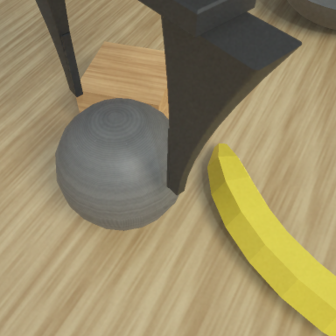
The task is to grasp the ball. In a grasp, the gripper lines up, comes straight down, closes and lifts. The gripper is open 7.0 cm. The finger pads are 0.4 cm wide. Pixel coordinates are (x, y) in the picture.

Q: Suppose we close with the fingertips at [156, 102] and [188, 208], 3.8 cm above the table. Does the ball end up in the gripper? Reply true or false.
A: false
